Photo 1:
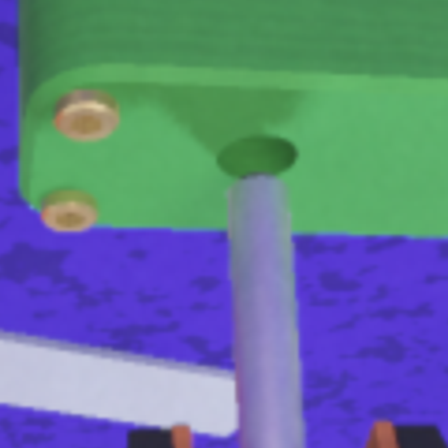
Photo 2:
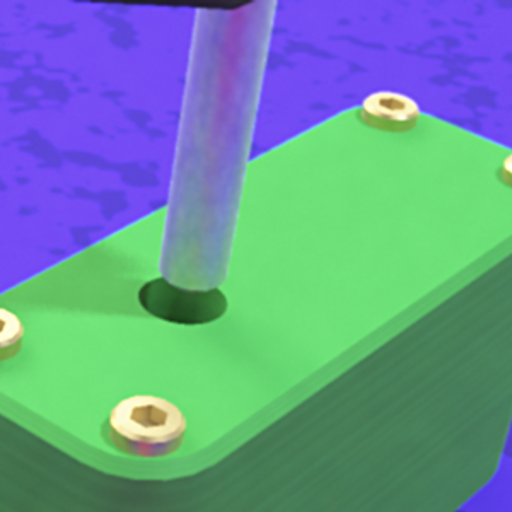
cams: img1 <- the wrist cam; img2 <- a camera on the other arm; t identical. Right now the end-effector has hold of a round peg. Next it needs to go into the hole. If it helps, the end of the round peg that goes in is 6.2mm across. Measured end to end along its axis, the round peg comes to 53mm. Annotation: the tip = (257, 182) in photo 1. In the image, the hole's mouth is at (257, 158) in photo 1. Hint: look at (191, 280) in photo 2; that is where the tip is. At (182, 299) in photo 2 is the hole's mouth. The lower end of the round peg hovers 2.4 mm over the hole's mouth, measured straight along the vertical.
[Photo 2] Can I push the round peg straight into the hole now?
Not yet. Swing the round peg's rear end 2 deg farther from the camera, pivoting on its tip. Then push it straight in.
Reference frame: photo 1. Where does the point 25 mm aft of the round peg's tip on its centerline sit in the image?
(269, 418)
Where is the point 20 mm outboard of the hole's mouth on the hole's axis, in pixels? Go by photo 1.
(273, 340)
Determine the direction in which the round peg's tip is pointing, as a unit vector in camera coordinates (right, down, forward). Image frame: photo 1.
[-0.01, -0.95, 0.32]
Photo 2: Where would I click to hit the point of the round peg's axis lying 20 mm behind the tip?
(224, 79)
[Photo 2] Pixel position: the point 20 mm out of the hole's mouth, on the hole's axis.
(210, 98)
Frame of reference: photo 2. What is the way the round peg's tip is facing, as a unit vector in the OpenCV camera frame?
[-0.11, 0.78, 0.62]
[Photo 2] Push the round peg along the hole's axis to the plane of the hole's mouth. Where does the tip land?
(188, 302)
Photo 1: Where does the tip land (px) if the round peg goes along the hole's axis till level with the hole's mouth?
(255, 161)
